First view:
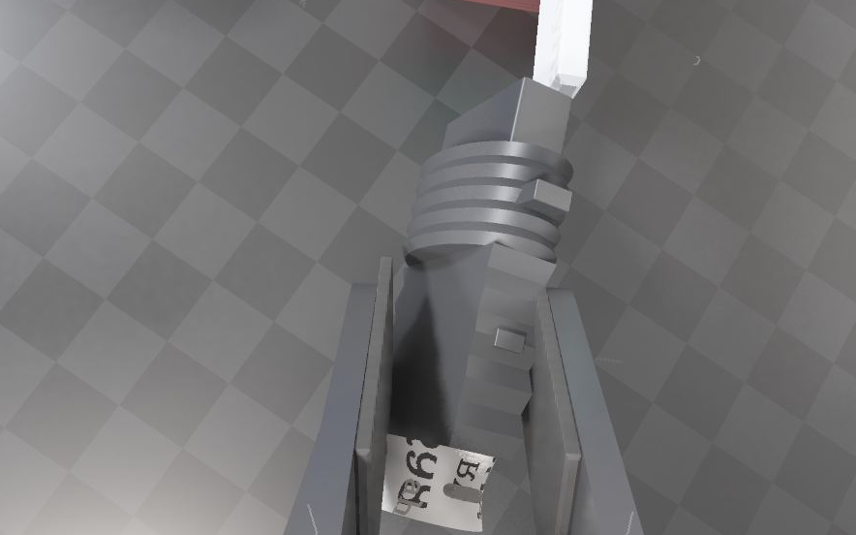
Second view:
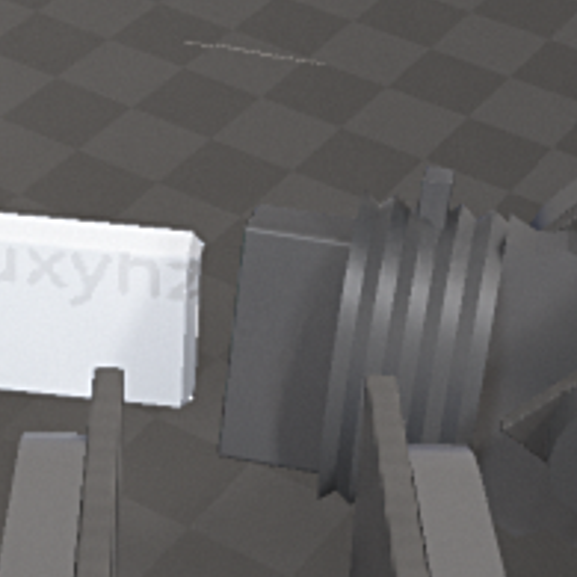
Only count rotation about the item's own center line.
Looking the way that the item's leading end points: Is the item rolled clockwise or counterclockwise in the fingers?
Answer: Clockwise

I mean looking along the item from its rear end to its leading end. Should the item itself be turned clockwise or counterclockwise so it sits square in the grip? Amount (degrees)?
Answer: 25 deg counterclockwise

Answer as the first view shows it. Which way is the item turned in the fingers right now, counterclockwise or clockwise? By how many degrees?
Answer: 25 deg clockwise

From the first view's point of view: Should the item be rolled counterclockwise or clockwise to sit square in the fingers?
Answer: Counterclockwise
